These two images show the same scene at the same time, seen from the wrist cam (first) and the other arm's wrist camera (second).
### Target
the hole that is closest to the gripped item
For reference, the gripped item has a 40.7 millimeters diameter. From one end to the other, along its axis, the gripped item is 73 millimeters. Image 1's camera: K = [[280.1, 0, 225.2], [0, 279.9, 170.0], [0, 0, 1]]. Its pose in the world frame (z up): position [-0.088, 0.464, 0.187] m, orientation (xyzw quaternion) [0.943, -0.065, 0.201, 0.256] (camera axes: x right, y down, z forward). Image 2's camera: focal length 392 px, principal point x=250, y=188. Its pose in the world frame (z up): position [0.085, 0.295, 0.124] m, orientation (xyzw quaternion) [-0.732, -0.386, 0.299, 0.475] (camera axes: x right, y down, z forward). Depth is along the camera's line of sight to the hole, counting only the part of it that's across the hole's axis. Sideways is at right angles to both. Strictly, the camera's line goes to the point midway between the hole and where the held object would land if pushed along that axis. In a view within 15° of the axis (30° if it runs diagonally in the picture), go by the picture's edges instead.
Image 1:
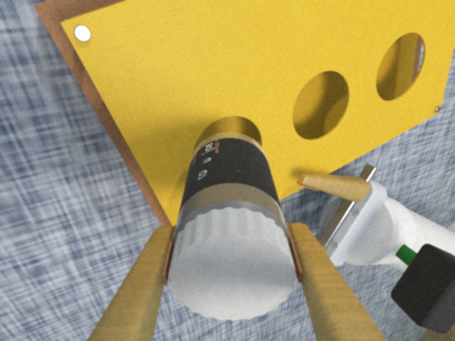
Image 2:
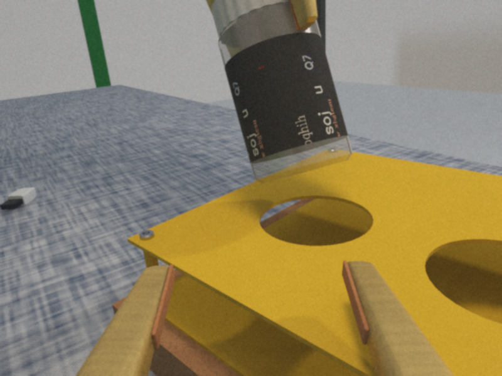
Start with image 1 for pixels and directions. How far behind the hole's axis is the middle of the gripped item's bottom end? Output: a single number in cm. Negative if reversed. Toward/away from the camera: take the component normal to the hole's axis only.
-0.60
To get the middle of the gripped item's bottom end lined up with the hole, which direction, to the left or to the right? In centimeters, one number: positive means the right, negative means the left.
0.54
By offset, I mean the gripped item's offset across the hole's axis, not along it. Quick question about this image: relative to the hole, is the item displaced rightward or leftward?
It's displaced leftward.
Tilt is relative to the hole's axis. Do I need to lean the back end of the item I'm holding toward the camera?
No.
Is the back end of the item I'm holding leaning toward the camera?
Yes.
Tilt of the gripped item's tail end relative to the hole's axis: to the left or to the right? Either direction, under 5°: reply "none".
left
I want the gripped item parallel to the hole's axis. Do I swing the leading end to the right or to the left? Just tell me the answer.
left
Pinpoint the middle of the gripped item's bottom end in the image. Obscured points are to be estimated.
x=229, y=166
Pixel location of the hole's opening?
x=229, y=152
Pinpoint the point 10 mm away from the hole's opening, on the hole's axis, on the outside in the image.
x=236, y=159
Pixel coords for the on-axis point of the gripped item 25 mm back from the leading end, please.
x=229, y=192
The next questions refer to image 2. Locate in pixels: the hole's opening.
x=314, y=217
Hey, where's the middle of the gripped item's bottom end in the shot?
x=304, y=172
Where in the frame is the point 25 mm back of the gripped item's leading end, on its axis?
x=288, y=113
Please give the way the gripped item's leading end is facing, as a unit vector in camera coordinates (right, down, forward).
[0.26, 0.97, 0.00]
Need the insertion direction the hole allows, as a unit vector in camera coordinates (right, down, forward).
[0.07, 0.93, 0.37]
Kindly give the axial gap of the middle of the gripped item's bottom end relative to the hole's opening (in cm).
1.72 cm
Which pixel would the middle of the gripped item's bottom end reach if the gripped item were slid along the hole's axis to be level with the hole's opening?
x=305, y=210
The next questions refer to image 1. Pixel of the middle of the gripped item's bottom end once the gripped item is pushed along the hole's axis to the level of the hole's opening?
x=216, y=153
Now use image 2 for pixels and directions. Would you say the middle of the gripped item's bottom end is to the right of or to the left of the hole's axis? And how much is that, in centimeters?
left, 0.39 cm
